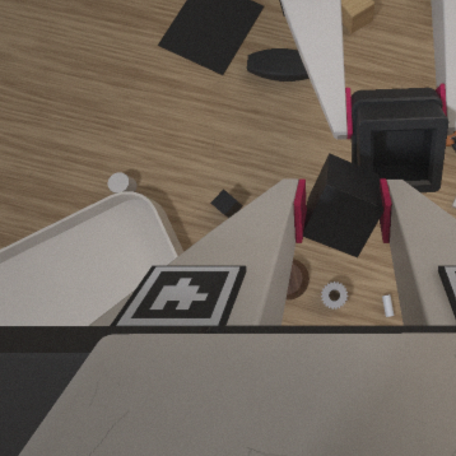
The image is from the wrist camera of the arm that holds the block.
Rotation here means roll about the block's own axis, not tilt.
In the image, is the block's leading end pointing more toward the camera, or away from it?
Away

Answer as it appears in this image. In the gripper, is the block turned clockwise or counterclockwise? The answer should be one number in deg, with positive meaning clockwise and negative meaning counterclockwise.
25
